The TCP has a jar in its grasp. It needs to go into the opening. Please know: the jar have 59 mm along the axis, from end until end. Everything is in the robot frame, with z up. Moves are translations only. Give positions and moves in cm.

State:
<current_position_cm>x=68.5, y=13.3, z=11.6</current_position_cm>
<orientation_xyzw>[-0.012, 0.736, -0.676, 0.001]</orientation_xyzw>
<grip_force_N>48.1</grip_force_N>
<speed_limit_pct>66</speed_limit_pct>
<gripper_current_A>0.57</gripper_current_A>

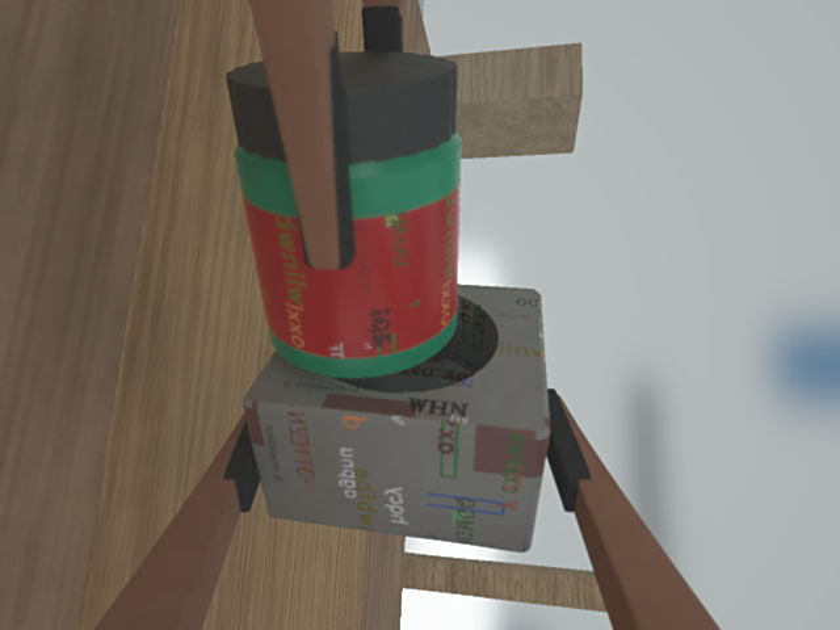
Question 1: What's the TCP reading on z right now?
11.6 cm
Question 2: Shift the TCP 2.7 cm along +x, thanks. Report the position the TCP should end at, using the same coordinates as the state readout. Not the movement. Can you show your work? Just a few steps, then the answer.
Now at x=68.5, y=13.3, z=11.6
Move by x=2.7, y=0.0, z=0.0
x: 68.5 + 2.7 = 71.2
y: 13.3 + 0.0 = 13.3
z: 11.6 + 0.0 = 11.6
=> x=71.2, y=13.3, z=11.6
